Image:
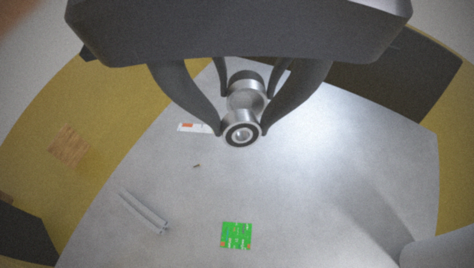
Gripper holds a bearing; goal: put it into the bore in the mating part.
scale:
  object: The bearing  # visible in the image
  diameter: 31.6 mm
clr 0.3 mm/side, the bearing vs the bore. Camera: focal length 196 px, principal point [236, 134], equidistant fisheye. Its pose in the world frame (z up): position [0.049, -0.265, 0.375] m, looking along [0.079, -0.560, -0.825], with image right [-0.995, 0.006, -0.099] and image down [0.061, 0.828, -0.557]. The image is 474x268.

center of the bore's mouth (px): [247, 105]
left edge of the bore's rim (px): [230, 105]
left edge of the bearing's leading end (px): [220, 126]
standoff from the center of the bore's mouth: 28.5 mm
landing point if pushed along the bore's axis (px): [239, 102]
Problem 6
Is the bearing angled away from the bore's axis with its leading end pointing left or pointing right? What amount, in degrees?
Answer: left, 9.5°
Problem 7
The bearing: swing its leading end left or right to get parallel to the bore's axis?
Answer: right
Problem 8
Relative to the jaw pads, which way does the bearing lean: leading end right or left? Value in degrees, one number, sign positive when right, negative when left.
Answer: -9.5
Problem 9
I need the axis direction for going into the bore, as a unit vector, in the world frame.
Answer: [0.00, -0.99, -0.15]
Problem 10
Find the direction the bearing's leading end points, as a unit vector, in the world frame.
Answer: [0.17, -0.97, -0.17]
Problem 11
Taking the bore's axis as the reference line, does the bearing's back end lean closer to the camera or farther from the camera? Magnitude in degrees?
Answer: closer, 1.8°
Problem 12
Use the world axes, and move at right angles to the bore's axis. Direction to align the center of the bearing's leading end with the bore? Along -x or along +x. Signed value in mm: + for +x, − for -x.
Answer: -7.4
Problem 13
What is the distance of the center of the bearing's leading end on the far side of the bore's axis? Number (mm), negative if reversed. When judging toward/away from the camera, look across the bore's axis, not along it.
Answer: -3.5
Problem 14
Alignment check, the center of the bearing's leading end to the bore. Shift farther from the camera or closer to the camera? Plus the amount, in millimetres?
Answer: farther, 3.5 mm
